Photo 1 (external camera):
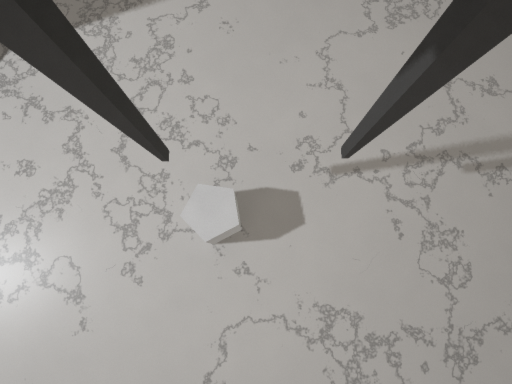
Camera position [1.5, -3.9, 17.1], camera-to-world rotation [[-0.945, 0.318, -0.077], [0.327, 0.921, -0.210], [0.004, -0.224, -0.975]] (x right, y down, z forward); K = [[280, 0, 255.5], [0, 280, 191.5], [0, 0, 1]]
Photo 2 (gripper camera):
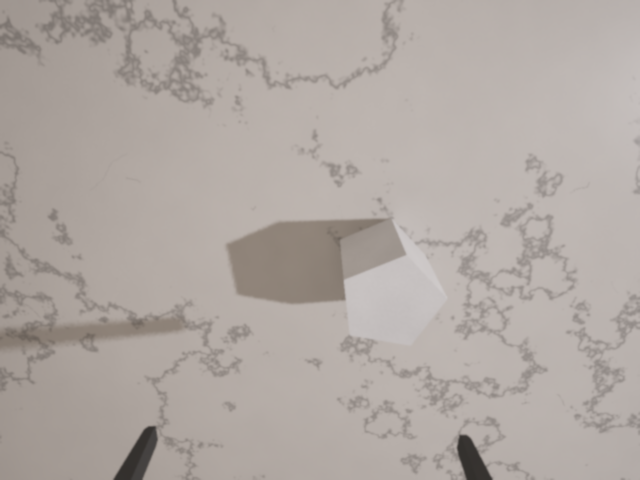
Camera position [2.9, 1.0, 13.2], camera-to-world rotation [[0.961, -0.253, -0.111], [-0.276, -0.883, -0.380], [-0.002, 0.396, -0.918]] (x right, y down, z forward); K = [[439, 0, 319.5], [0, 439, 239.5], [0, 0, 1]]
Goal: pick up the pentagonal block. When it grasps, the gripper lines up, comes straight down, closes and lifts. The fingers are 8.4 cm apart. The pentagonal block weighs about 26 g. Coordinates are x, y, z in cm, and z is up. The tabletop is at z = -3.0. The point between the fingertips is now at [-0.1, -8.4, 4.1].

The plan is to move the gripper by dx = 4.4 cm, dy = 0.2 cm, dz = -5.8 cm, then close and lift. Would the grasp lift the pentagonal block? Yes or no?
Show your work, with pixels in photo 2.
Open fingertips: [309, 286] and [526, 293]
Their height above the table: 1.4 cm
Way in: clear.
The fingers overlap it by 2.0 cm from their tips.
Width at the pads: 2.9 cm
Once gripped, the pads press on it about 20° from head-on.
Weight: about 26 g
Center of mass: [384, 280], 0.5 cm horizontally from the middle of where it's gripped
The pads can hold that.
Answer: Yes
